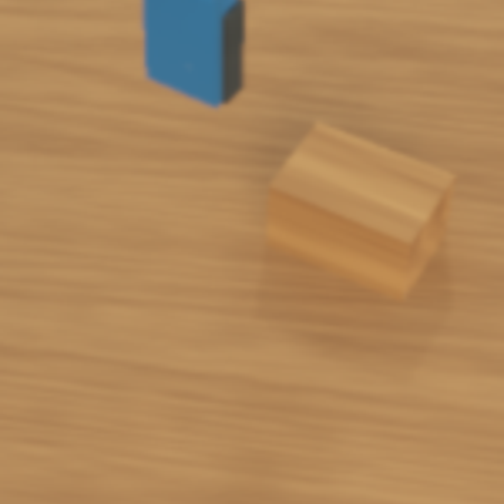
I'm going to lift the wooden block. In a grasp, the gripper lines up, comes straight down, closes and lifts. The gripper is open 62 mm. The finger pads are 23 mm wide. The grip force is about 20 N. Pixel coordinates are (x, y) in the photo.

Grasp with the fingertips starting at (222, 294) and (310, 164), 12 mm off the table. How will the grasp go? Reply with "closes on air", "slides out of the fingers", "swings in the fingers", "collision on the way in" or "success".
collision on the way in
